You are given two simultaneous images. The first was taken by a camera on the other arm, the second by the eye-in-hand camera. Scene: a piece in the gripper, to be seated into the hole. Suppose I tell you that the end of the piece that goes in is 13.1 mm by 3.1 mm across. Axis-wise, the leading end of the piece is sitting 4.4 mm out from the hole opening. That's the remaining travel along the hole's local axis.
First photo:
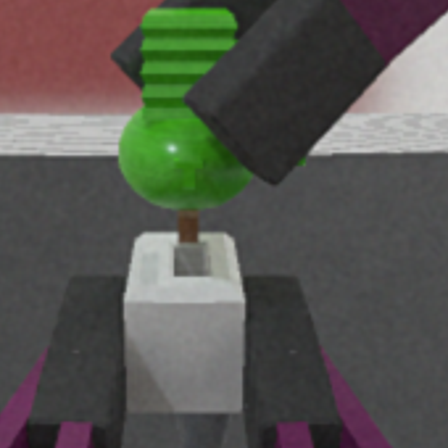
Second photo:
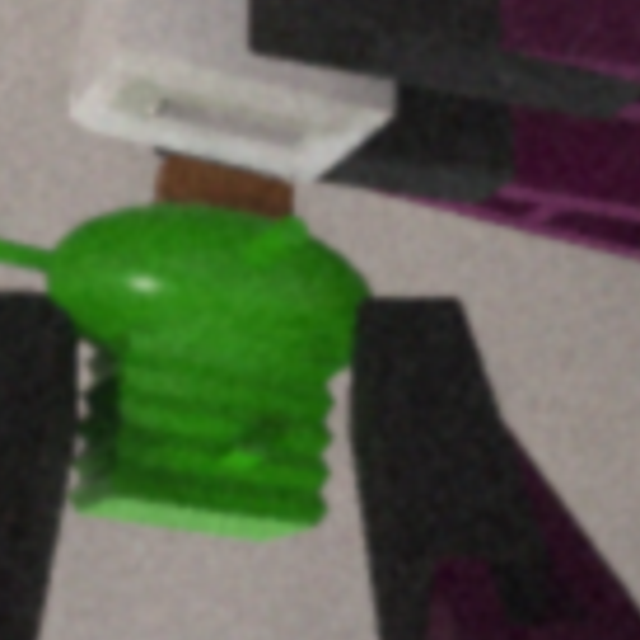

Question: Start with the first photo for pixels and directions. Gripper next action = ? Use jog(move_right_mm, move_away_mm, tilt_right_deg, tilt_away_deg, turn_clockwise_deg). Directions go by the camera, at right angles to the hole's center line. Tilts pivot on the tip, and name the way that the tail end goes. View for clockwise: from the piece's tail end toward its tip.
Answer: jog(0.2, 0.0, 0, 0, 0)
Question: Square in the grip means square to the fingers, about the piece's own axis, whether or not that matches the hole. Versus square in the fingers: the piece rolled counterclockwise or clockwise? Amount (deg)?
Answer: 21° clockwise
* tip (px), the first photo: x=188, y=230
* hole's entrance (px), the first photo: x=189, y=257
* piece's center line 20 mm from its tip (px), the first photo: x=188, y=101
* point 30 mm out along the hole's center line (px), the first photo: x=190, y=63
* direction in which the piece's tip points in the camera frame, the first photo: [0.00, 0.99, 0.12]
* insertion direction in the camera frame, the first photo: [0.00, 0.99, 0.12]
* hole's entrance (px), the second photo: x=231, y=130
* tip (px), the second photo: x=226, y=172
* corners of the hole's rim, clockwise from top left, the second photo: x=167, y=103, x=312, y=138, x=291, y=155, x=150, y=122
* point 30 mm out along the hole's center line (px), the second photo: x=203, y=437
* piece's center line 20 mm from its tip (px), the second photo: x=207, y=377
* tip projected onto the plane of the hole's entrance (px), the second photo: x=230, y=131
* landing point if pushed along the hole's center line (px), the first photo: x=188, y=257
